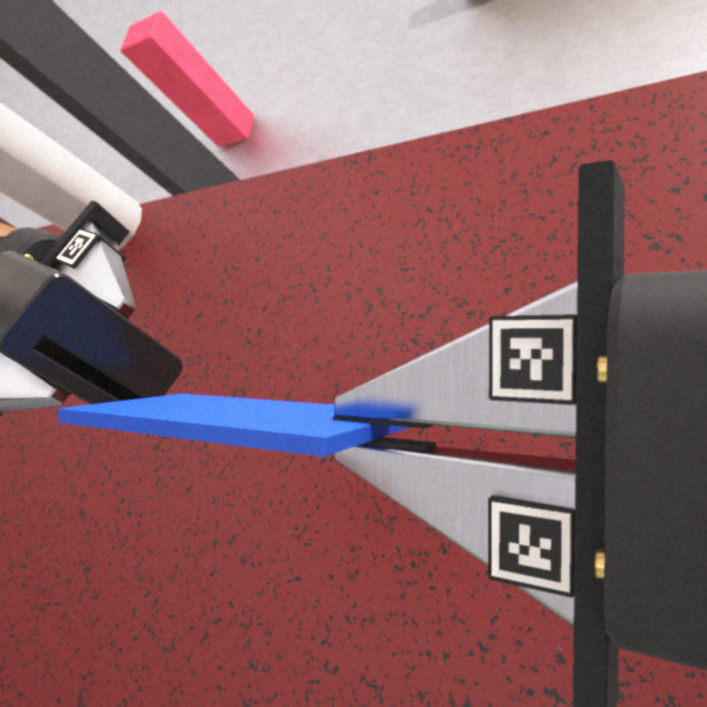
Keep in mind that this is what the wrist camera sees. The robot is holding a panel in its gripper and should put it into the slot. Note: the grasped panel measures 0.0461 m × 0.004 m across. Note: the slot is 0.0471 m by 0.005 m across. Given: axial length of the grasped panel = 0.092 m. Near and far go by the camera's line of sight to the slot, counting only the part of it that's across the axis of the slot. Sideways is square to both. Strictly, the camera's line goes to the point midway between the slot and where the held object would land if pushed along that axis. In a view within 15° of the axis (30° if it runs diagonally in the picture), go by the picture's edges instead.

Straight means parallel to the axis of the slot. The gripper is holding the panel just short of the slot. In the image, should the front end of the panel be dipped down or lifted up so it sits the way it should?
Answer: up
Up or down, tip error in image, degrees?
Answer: Down 17.9°
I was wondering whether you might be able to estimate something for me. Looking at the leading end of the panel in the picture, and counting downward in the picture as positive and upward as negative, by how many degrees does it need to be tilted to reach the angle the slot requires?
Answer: -17.9°
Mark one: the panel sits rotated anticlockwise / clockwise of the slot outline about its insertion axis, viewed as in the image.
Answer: anticlockwise
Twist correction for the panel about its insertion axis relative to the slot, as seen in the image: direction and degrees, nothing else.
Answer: clockwise 32.2°
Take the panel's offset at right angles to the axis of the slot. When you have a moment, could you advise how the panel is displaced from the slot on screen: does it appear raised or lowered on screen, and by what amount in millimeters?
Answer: Lowered, 2.3 mm
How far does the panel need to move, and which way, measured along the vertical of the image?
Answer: 2.3 mm toward the top
